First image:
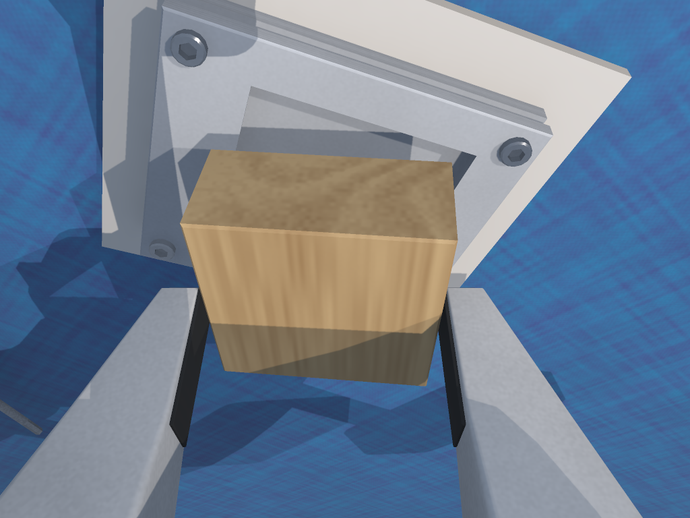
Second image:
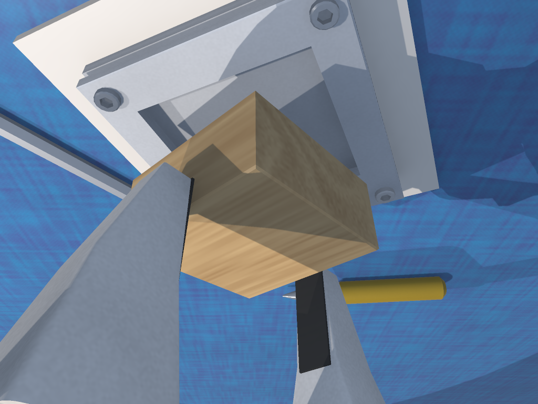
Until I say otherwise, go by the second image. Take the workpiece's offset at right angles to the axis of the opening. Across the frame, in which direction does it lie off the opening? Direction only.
left

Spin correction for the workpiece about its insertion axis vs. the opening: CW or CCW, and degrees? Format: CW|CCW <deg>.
CW 19

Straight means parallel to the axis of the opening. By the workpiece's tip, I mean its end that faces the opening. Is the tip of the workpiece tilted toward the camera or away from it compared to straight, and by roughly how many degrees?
Toward the camera, 3°

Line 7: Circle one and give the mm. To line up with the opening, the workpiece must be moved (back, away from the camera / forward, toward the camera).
Forward, toward the camera, 1 mm
